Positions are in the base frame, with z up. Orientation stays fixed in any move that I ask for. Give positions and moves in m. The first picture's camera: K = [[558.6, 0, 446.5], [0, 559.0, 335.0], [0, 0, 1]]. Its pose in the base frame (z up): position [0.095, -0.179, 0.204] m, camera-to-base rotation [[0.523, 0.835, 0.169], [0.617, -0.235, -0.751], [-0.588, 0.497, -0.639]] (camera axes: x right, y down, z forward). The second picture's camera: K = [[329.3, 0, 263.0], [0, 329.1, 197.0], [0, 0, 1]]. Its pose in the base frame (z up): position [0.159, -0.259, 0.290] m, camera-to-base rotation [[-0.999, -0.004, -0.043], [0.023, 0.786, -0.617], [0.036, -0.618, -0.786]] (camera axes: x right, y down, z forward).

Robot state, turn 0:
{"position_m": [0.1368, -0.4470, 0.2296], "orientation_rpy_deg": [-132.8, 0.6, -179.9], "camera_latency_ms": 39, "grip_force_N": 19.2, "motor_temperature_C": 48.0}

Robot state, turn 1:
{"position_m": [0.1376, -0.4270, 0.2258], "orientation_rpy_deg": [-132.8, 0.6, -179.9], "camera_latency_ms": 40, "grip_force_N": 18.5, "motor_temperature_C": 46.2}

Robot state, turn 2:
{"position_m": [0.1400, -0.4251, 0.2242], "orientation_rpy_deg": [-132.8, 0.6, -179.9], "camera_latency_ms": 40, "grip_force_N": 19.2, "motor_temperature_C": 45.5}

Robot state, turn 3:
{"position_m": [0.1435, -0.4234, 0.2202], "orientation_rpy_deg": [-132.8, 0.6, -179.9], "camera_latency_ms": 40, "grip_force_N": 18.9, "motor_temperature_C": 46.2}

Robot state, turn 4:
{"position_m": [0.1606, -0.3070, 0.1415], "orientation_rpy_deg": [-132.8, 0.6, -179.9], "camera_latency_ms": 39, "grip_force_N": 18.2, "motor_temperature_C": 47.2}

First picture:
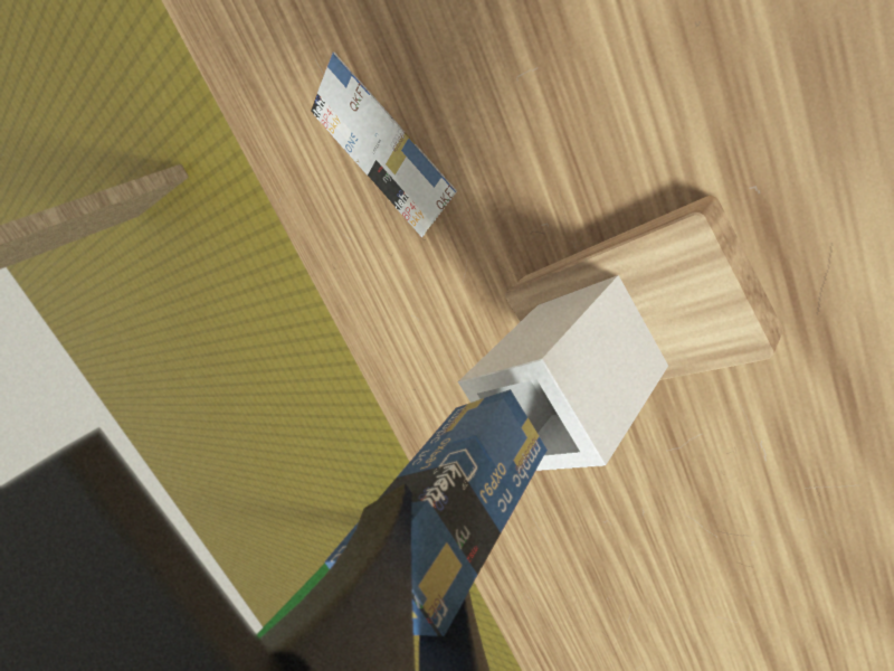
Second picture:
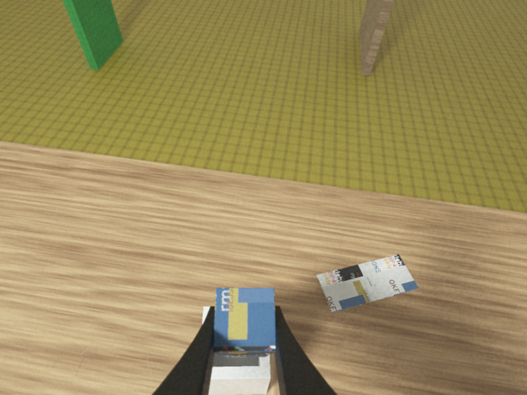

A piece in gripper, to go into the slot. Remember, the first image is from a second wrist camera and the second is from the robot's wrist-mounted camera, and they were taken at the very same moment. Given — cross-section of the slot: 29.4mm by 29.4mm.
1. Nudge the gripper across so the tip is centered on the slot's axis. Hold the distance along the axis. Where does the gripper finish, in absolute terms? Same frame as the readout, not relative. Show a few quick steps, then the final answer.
Now at [0.1606, -0.3070, 0.1415]
Move by [0.0060, -0.0003, 0.0000]
x: 0.1606 + 0.0060 = 0.1666
y: -0.3070 - 0.0003 = -0.3073
z: 0.1415 + 0.0000 = 0.1415
So: [0.1666, -0.3073, 0.1415]
